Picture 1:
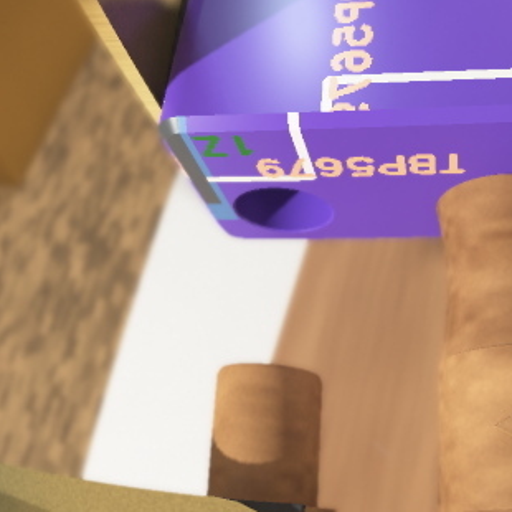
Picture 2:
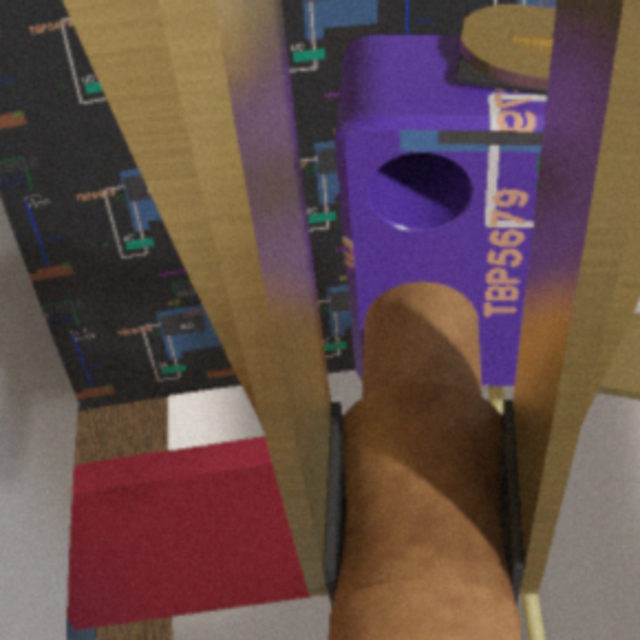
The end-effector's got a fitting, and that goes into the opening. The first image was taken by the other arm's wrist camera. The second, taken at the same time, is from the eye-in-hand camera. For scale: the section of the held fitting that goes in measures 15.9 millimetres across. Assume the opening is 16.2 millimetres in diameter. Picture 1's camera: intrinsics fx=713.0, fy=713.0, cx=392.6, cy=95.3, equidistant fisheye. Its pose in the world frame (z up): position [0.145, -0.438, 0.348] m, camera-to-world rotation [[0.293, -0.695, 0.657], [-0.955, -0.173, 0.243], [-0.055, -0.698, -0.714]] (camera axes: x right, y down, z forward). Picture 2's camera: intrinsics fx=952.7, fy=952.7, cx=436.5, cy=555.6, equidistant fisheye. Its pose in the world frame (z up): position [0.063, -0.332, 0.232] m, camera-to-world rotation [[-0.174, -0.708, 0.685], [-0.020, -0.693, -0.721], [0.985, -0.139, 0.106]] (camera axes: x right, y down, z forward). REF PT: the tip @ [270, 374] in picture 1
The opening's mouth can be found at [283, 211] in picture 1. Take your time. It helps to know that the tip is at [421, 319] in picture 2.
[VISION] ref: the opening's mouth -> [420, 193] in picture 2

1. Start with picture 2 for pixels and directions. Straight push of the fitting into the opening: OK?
Yes. It's lined up and straight, so slide it straight in.
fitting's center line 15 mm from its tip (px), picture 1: [263, 472]
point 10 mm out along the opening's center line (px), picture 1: [278, 267]
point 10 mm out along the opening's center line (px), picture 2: [420, 234]
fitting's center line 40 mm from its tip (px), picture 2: [423, 574]
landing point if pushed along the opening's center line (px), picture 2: [420, 193]
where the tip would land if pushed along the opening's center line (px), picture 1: [283, 211]
